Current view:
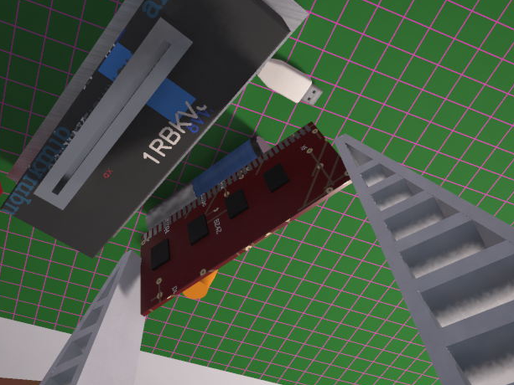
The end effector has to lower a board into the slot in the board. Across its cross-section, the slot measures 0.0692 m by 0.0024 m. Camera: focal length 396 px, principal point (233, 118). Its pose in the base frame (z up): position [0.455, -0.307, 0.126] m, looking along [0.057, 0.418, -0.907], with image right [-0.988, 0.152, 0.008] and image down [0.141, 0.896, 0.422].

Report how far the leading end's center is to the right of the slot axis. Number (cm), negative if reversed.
4.18
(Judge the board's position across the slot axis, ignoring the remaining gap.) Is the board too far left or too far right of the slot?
right
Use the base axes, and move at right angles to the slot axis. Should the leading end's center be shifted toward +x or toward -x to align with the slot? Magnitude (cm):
3.51 cm +x
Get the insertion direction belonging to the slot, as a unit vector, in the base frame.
[0.00, 0.00, -1.00]
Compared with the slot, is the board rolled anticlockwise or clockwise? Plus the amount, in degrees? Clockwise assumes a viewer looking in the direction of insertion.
17° clockwise
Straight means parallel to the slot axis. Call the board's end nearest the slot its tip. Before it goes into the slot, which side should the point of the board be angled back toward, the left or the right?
It should be angled back toward the right.
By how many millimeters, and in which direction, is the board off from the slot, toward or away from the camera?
5.0 mm away from the camera
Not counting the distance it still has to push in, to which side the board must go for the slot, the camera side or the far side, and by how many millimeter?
To the camera side, 5.0 mm.
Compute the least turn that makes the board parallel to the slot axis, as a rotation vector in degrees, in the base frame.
[4, 11, 0]
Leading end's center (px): (225, 181)
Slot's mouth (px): (106, 124)
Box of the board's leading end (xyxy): [143, 123, 310, 236]
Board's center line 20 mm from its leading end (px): (237, 223)
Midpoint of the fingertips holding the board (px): (235, 210)
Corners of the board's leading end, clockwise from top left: (143, 233), (307, 123), (310, 126), (146, 236)
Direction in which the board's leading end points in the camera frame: [-0.20, -0.45, 0.87]
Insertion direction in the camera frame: [-0.01, -0.42, 0.91]
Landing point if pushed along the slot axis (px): (225, 170)
